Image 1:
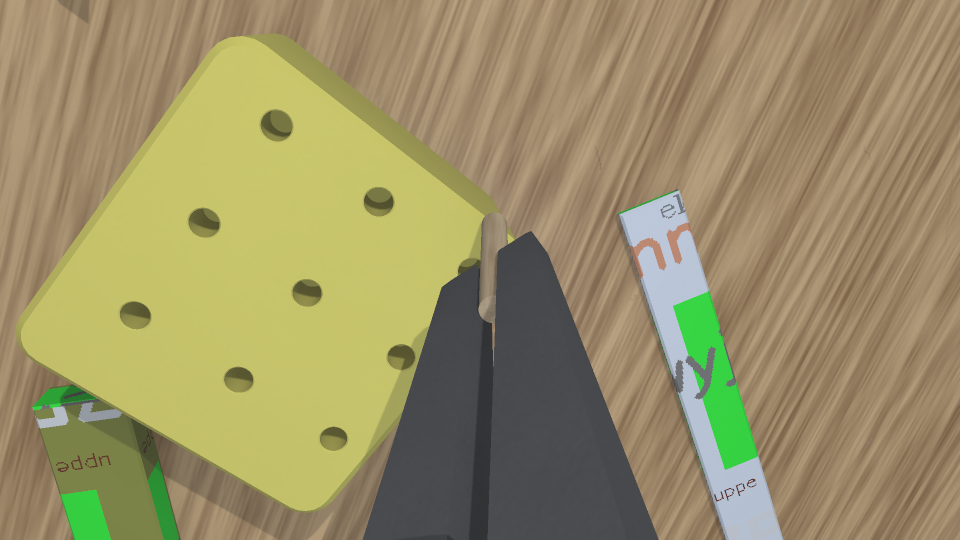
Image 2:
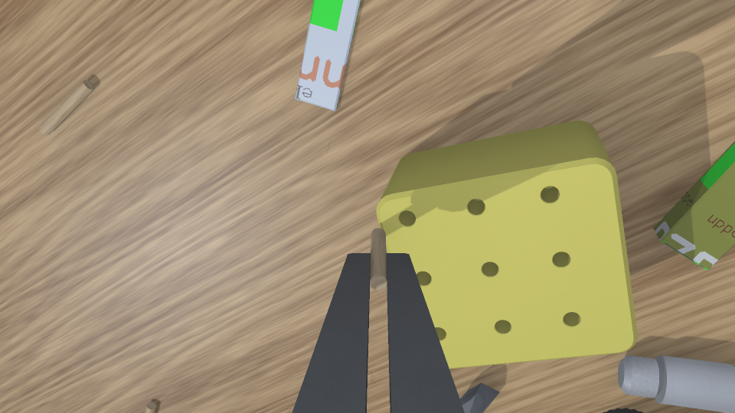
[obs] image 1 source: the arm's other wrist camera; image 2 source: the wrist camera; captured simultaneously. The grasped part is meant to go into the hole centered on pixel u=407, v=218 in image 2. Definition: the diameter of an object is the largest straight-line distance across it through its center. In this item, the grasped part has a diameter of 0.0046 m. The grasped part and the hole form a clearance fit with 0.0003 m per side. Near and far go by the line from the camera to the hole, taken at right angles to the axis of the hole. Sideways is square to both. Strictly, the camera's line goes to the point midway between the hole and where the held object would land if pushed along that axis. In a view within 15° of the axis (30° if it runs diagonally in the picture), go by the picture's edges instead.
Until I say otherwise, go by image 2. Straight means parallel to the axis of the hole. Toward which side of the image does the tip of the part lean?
Left

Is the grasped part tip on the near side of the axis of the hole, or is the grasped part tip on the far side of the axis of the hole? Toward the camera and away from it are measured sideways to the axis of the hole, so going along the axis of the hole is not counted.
Far side

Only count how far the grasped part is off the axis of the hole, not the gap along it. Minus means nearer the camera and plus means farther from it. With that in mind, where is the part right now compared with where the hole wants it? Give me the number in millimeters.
+8 mm

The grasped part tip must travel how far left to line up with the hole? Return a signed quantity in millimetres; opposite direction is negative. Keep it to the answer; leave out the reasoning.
-6

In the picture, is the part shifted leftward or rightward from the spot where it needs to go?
It's shifted leftward.

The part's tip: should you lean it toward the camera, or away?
toward

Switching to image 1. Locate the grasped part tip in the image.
[494, 224]

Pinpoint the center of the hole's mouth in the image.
[472, 272]

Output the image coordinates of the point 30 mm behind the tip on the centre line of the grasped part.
[494, 303]

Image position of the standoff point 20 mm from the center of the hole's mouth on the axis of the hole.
[484, 309]

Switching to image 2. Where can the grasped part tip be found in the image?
[378, 234]

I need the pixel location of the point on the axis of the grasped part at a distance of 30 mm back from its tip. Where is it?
[378, 279]

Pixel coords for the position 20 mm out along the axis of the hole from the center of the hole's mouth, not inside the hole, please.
[396, 248]

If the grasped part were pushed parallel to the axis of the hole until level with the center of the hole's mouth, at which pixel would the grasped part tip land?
[379, 232]

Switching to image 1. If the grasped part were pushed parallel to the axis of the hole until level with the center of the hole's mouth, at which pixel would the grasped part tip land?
[493, 221]
